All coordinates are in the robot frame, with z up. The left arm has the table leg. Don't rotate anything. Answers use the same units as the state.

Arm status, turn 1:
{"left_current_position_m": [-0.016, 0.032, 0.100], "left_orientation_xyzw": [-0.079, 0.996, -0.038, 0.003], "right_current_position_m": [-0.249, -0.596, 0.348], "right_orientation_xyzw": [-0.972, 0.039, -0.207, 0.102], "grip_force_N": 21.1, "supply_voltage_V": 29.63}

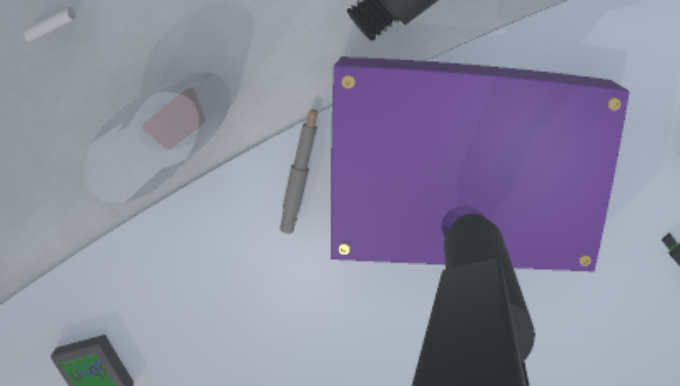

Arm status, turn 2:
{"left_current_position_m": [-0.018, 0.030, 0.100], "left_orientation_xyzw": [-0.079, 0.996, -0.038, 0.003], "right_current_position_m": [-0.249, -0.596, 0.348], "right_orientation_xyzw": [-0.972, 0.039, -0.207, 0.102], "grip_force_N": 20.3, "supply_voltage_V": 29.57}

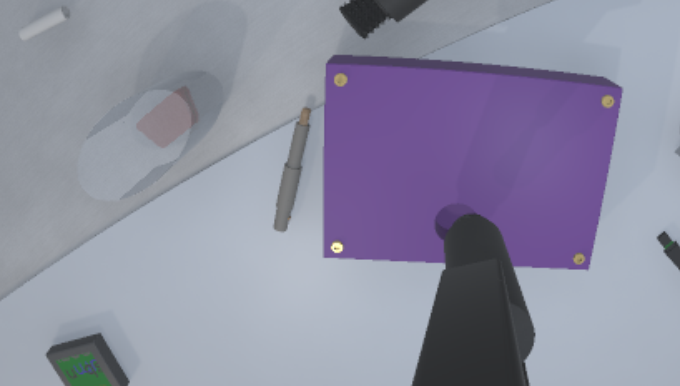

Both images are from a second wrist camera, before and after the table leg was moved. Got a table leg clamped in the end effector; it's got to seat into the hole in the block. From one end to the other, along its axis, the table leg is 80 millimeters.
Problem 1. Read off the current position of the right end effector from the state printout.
[-0.249, -0.596, 0.348]

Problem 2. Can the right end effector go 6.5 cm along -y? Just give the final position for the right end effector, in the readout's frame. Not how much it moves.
[-0.249, -0.661, 0.348]
